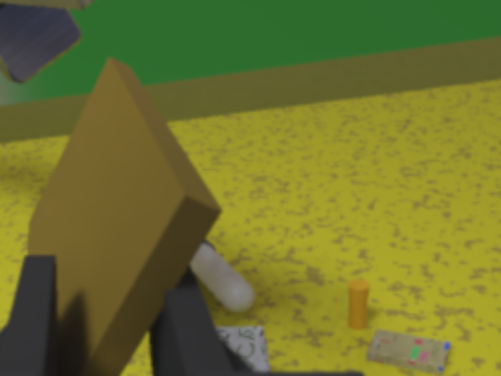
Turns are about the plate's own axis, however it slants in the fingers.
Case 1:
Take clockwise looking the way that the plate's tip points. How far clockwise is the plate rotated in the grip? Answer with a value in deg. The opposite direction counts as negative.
+26
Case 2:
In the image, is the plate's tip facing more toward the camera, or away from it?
Away
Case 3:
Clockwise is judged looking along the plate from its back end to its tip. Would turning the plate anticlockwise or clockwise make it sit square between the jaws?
Anticlockwise
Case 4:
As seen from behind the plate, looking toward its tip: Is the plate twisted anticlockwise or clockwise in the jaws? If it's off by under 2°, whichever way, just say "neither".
Clockwise
